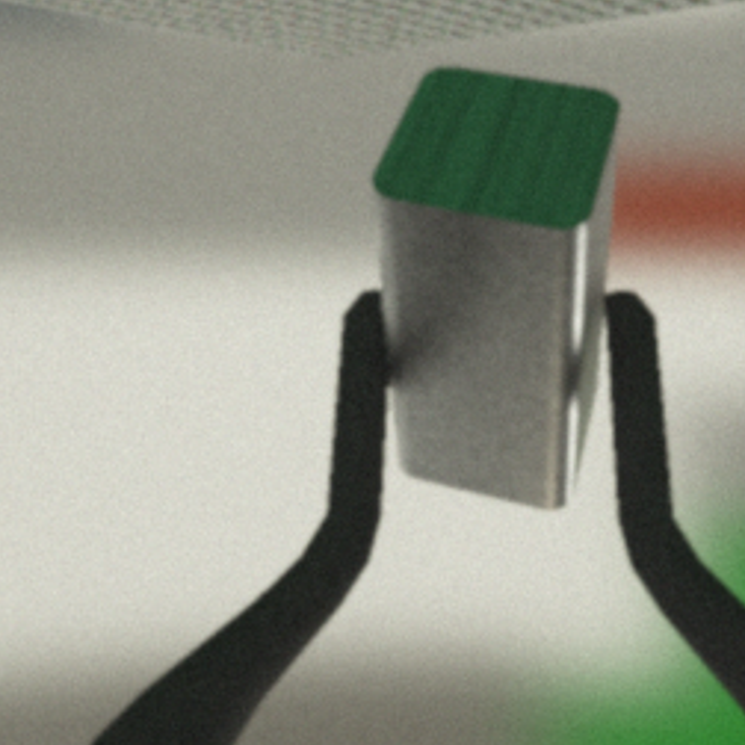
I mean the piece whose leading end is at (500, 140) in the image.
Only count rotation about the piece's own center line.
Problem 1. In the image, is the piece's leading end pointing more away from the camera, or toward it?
toward
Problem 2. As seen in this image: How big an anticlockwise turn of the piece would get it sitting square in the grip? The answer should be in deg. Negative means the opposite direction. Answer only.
+14
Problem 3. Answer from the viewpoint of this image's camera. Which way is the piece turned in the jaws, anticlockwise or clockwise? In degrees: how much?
14° clockwise
